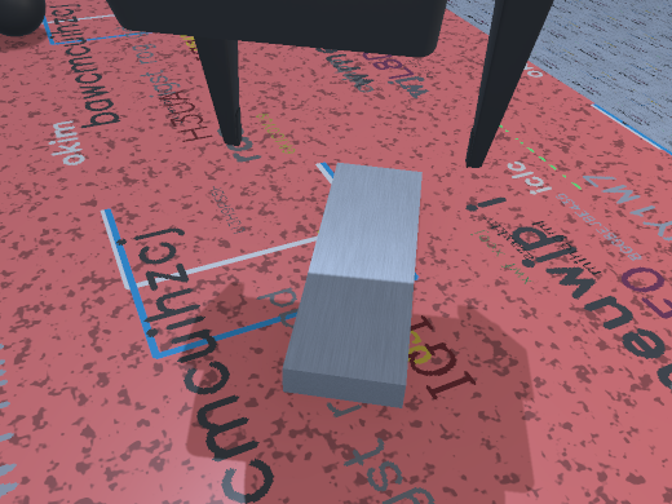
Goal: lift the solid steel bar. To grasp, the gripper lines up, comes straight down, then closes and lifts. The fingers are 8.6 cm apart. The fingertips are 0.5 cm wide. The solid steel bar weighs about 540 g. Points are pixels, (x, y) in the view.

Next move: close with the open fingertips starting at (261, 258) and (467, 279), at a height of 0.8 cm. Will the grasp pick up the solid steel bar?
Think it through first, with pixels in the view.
Way in: clear.
The fingers overlap it by 0.5 cm from their tips.
Width at the pads: 4.2 cm
Once gripped, the pads press on it head-on.
Weight: about 540 g
Center of mass: (364, 263), 0.5 cm horizontally from the middle of where it's gripped
The pads can hold that.
Answer: Yes
